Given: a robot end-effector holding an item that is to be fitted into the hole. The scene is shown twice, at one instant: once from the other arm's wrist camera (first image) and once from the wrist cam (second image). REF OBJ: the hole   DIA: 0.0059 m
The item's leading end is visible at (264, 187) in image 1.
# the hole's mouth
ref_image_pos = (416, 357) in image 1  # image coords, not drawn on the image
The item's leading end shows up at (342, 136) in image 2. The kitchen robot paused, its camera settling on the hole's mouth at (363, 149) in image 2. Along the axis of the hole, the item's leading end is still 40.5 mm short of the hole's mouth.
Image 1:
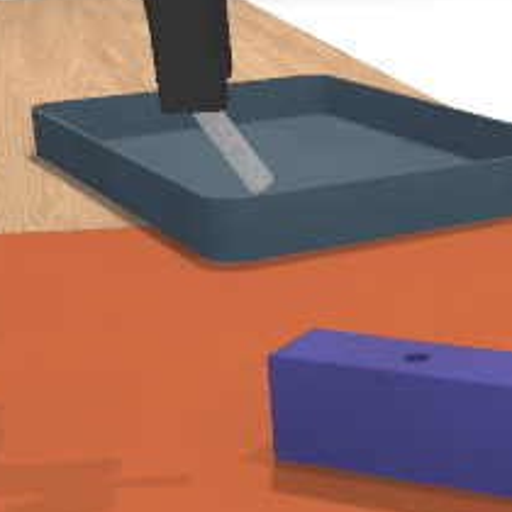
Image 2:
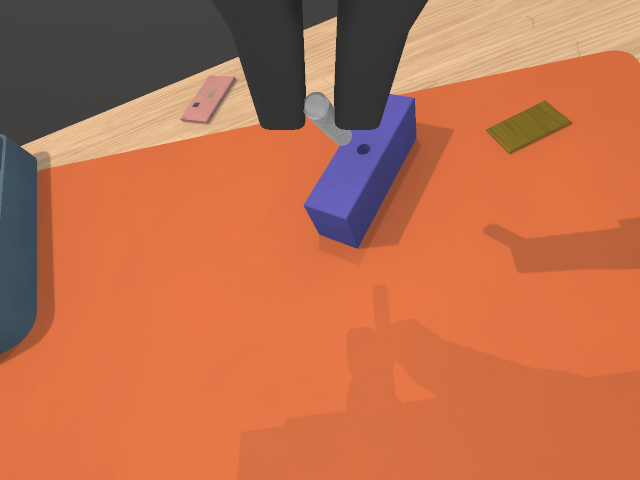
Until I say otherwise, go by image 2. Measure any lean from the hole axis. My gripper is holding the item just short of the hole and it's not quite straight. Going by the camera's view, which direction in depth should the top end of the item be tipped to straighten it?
Away from the camera

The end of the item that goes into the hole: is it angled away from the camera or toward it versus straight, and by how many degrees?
Away from the camera, 32°

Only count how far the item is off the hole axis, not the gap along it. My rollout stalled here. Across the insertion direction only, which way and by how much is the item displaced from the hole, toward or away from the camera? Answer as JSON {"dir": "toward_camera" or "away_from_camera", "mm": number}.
{"dir": "toward_camera", "mm": 31}

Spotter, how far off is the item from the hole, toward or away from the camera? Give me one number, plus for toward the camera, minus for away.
+31 mm

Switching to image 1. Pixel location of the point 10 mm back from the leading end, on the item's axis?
(236, 150)

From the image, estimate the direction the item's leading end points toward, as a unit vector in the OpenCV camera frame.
[0.56, 0.79, 0.26]

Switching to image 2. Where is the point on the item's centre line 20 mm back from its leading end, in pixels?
(328, 120)

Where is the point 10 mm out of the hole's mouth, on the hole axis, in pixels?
(359, 132)

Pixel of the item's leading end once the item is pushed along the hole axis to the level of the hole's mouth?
(364, 210)

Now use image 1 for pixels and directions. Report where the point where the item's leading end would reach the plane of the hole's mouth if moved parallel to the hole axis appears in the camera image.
(277, 363)
